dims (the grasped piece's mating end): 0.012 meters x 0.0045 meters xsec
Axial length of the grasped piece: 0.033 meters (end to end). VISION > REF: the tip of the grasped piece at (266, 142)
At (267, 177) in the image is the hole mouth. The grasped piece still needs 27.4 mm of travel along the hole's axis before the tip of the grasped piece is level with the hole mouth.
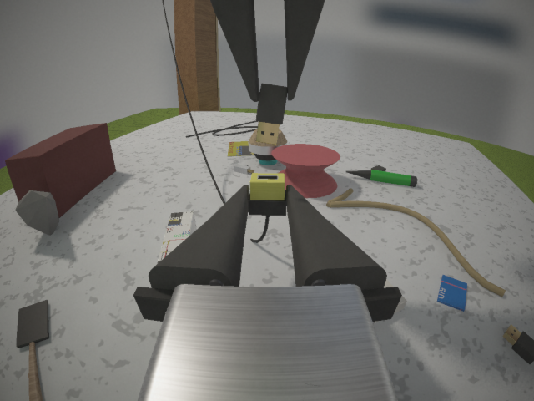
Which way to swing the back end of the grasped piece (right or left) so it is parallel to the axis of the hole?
Left
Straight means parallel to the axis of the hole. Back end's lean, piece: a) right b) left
a
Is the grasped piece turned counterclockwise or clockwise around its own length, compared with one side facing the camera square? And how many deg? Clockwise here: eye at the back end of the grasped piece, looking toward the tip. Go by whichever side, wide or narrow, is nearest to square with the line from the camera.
Clockwise, 2 deg
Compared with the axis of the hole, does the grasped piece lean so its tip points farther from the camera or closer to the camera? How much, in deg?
Closer, 3 deg
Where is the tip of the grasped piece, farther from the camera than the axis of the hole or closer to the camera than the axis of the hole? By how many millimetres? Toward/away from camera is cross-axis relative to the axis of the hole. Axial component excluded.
Closer, 11.2 mm
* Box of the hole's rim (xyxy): [257, 175, 277, 179]
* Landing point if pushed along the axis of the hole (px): (266, 184)
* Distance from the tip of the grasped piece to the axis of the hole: 11.2 mm
